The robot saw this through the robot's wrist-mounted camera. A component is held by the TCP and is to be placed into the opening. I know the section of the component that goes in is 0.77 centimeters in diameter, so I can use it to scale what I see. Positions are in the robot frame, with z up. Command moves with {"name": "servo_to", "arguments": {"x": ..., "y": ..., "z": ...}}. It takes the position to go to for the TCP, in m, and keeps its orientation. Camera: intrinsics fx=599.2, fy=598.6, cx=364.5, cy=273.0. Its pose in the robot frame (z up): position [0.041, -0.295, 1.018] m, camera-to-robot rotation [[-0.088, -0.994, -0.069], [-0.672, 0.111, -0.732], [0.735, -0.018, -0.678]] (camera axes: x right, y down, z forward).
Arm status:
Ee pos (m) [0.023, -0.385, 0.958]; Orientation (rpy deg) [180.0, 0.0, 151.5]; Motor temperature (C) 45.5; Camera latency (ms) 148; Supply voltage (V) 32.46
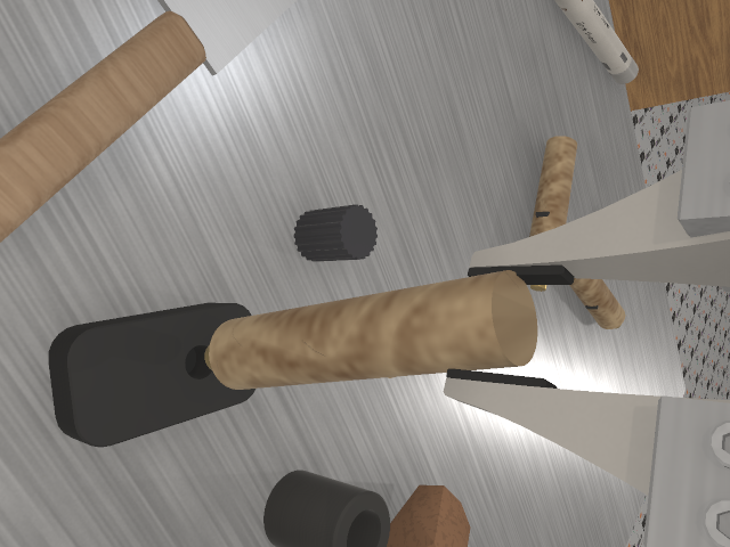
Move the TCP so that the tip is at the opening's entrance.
{"name": "servo_to", "arguments": {"x": 0.022, "y": -0.383, "z": 0.953}}
